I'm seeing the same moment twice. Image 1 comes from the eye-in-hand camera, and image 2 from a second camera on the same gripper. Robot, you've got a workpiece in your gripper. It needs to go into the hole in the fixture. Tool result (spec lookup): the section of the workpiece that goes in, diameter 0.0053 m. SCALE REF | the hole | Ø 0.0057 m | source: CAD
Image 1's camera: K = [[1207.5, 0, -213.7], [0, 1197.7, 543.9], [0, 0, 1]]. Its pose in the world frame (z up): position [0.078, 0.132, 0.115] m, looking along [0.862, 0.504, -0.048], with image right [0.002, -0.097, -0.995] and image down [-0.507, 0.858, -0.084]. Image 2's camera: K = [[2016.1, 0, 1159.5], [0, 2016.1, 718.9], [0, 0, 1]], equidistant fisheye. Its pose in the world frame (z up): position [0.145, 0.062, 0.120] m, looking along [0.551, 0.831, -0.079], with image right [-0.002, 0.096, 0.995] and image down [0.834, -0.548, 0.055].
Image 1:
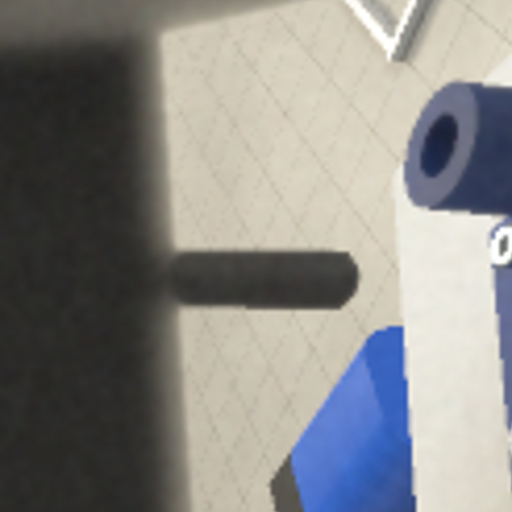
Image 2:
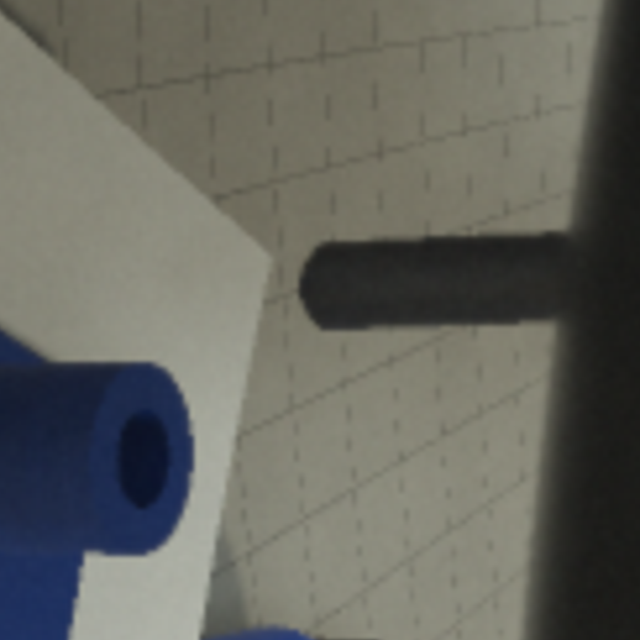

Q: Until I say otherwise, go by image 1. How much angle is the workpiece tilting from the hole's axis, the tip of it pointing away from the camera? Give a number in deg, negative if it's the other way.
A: -1
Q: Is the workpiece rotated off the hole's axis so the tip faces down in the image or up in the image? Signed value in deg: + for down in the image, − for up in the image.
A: -5
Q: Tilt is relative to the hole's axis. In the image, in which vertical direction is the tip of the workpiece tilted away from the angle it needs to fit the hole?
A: Up
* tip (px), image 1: (350, 280)
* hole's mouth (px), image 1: (438, 146)
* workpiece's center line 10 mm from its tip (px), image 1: (239, 279)
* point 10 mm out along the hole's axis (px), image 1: (330, 134)
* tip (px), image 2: (311, 287)
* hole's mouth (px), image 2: (143, 458)
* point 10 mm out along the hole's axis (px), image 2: (291, 459)
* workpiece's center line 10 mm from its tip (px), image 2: (467, 280)
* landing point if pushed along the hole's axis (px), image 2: (218, 289)
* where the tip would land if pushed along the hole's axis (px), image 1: (421, 287)
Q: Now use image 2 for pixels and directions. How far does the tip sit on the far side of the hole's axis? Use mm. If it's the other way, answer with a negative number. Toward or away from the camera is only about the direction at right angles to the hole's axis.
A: +8.1
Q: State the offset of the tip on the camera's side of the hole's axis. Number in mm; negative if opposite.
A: -8.1
